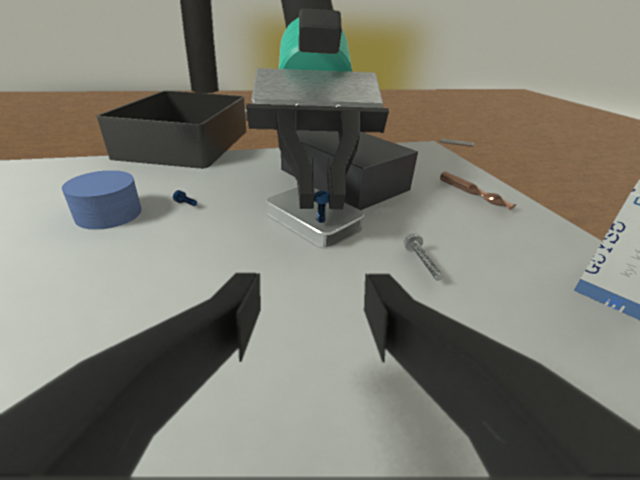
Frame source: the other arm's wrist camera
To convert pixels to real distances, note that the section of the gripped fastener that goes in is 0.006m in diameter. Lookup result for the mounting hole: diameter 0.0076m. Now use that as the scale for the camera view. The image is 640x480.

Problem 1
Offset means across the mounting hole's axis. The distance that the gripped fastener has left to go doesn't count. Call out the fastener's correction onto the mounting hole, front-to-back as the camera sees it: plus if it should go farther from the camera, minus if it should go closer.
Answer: +11.4 mm
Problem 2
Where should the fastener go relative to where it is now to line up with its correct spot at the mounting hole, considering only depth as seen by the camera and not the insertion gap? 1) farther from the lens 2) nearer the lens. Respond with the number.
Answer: 1
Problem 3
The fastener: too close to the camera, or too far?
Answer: Too close
